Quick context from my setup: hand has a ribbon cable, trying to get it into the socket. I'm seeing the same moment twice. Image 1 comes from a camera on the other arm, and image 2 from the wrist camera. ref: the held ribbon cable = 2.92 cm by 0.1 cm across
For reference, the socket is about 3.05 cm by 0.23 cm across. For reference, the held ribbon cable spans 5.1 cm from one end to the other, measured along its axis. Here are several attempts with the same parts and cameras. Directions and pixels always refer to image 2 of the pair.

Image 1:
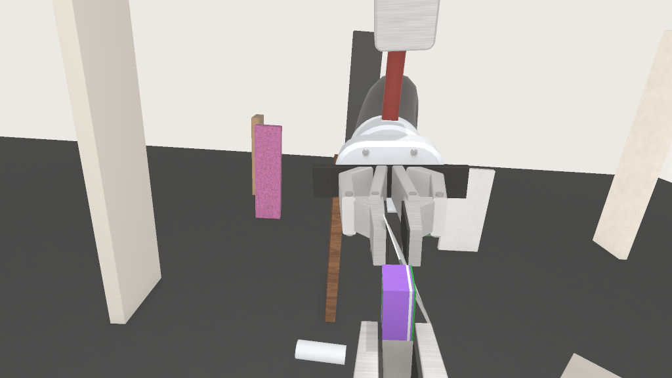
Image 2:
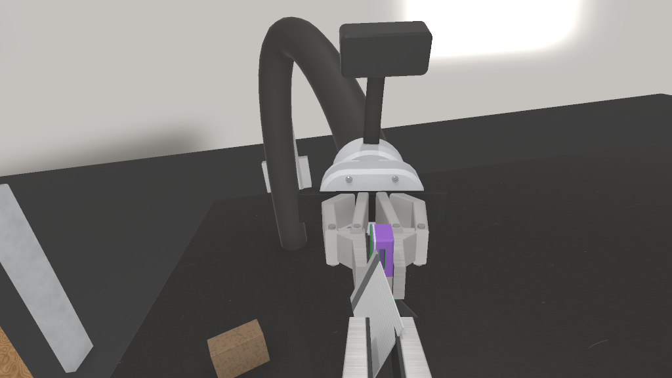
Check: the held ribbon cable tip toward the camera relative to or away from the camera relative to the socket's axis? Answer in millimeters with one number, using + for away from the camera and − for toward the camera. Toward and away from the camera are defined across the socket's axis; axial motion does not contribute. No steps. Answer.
-3
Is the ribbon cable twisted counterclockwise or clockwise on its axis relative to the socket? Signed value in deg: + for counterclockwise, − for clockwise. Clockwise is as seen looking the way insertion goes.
-24
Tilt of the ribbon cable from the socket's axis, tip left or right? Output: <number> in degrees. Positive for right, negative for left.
-7
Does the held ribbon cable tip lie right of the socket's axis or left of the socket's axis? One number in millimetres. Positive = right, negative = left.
-9
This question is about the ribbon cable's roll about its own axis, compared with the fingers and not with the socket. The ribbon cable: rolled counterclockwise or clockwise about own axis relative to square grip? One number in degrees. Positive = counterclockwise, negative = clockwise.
-24

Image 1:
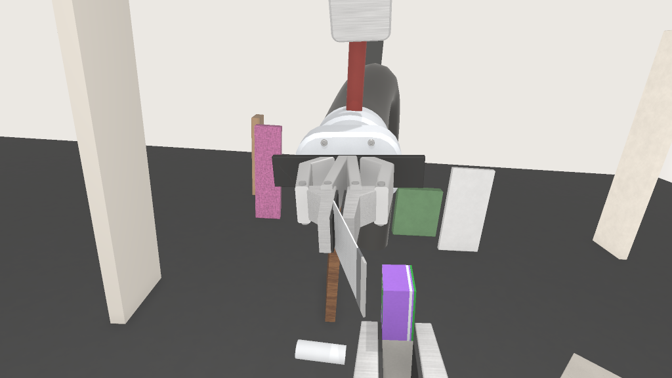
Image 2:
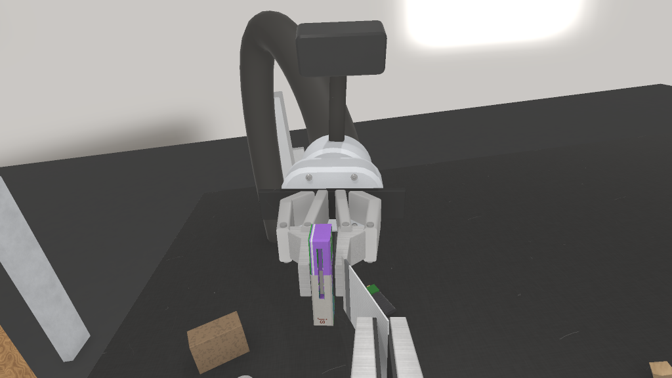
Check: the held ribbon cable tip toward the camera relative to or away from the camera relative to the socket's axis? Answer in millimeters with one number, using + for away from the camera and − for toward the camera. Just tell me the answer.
-3
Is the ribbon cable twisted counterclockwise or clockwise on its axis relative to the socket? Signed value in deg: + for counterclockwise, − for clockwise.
0
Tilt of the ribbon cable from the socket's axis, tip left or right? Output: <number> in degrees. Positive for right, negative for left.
-19
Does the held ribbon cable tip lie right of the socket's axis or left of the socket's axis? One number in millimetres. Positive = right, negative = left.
12
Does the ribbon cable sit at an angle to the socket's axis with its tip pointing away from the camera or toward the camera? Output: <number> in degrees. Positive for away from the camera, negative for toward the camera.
9
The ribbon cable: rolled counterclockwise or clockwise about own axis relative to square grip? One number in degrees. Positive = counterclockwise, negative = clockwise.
1

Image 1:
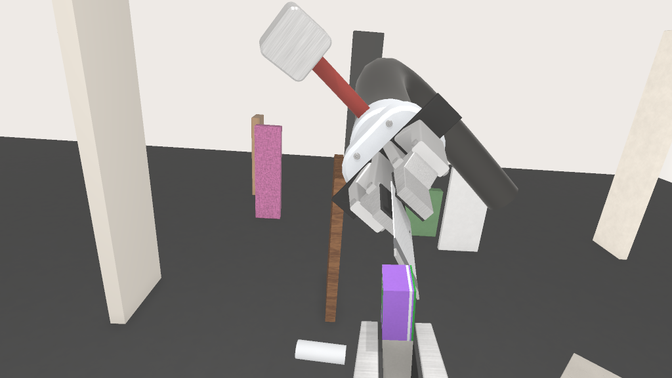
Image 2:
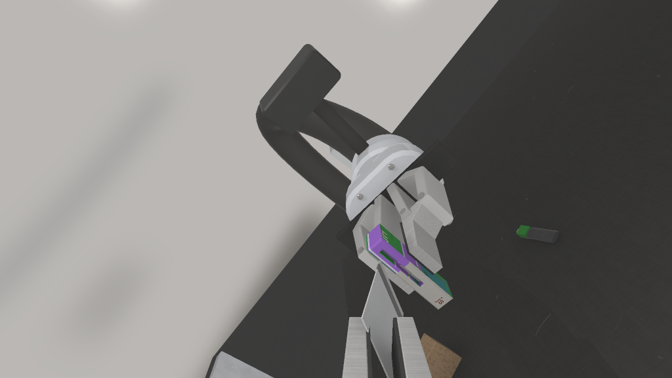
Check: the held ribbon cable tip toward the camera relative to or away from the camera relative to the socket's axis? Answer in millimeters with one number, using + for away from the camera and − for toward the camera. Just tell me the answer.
0
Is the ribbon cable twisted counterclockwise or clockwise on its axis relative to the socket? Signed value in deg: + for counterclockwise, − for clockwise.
-22
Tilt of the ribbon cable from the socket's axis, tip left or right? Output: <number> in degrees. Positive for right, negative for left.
9
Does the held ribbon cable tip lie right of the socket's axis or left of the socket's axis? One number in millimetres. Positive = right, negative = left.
-7
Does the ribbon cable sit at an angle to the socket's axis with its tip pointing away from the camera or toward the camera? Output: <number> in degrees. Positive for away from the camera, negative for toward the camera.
12
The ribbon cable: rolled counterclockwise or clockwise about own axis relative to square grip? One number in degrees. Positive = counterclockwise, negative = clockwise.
23

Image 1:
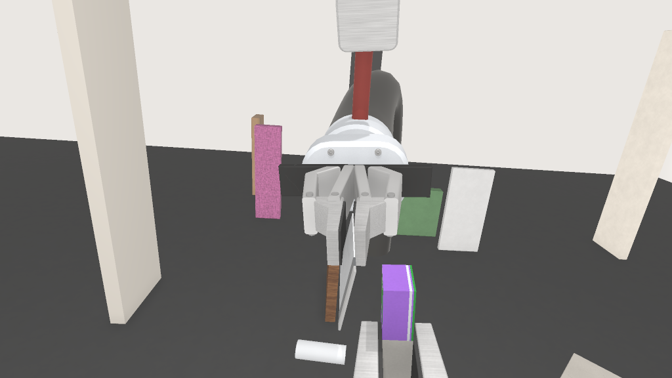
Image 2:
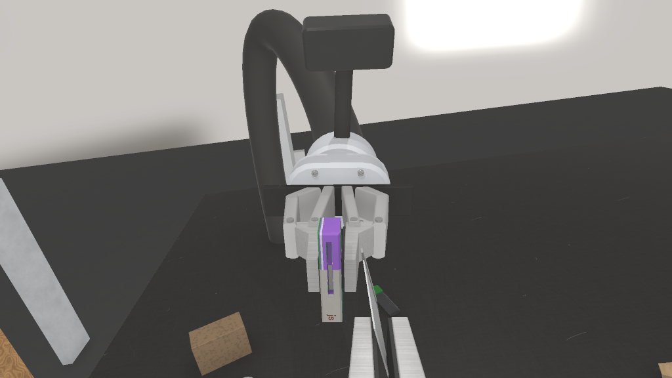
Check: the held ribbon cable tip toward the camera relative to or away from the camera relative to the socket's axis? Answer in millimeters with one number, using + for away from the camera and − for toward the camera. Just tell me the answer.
-1
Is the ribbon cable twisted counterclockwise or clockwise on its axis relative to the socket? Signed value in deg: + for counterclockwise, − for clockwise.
13
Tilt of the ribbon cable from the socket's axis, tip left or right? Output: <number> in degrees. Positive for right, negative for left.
-4
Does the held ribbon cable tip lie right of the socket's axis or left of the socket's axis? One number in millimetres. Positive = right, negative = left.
19
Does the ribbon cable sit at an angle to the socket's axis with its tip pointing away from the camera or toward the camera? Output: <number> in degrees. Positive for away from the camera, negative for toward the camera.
1
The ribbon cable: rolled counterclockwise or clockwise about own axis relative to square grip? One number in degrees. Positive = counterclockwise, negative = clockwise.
13

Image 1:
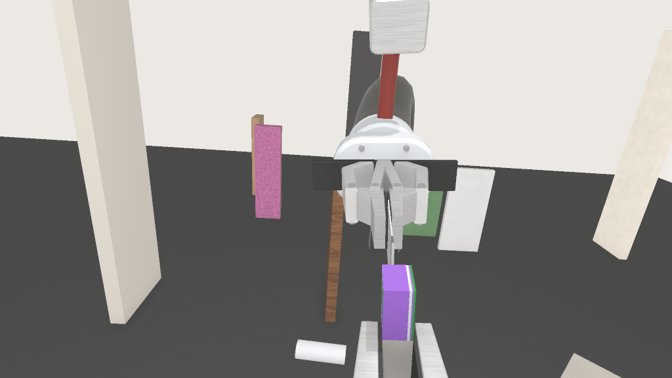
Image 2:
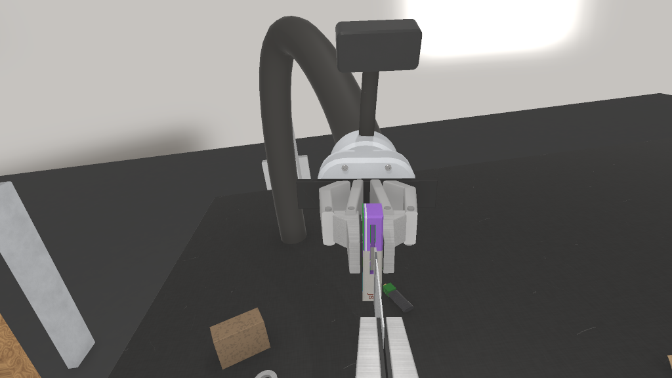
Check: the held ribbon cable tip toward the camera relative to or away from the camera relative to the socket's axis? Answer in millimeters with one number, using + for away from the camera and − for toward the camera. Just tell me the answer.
0
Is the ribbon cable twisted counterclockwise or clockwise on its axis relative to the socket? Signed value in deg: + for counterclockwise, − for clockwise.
0
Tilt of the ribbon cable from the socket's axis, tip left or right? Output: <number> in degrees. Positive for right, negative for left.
0
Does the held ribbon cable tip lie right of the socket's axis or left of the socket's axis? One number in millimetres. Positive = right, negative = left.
0
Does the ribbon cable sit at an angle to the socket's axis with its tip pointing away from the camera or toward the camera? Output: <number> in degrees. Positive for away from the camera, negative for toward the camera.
0
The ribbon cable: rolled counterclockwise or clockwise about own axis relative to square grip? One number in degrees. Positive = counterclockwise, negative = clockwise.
0
